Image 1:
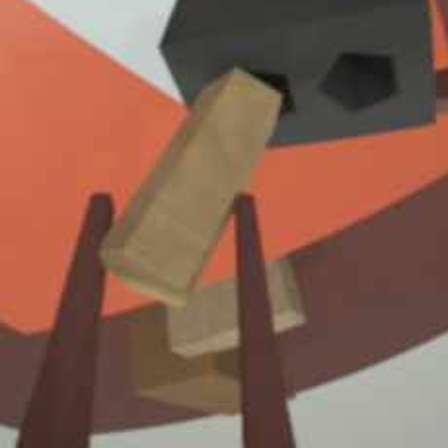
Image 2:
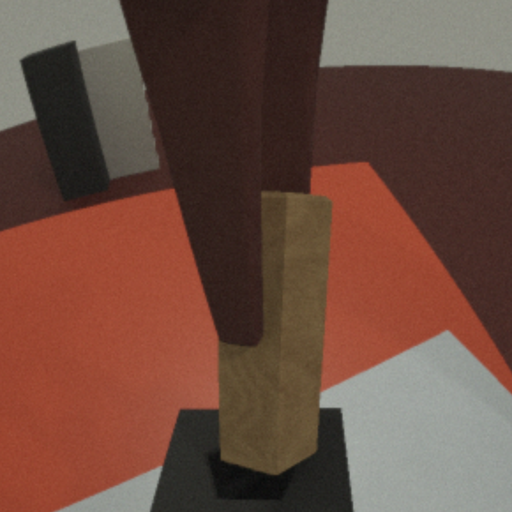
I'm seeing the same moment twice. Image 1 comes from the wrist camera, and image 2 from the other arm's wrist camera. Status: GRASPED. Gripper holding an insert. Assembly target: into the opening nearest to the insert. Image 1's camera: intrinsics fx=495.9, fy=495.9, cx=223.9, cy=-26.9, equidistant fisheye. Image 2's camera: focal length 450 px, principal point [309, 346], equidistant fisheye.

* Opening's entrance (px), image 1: [256, 99]
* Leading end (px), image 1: [246, 98]
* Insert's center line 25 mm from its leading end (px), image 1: [212, 159]
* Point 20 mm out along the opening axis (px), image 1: [250, 148]
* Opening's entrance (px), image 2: [252, 465]
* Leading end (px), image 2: [266, 452]
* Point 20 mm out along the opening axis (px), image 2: [245, 407]
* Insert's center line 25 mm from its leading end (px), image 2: [268, 361]
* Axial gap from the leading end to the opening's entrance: 3 mm
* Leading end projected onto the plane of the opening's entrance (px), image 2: [267, 460]
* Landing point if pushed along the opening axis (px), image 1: [247, 91]
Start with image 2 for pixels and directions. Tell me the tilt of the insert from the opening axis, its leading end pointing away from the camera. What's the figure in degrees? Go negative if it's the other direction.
-14.4
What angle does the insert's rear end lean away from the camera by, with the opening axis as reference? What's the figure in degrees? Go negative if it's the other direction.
14.4
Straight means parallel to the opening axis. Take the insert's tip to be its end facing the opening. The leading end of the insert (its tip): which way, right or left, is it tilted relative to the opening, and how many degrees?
Left, 5.4°
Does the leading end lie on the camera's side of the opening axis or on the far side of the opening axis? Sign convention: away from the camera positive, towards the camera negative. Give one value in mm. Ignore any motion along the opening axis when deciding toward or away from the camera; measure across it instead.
1
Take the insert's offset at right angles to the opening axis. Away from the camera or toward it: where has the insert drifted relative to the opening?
Away from it
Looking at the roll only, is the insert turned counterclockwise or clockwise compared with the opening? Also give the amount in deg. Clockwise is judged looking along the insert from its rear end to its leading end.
22.2 deg clockwise
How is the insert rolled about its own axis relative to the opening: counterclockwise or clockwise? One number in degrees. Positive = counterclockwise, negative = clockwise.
-22.2
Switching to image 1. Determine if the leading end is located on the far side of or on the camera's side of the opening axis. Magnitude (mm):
3 mm to the camera's side
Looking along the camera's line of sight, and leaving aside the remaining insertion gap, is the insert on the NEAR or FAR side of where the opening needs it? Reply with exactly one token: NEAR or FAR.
NEAR
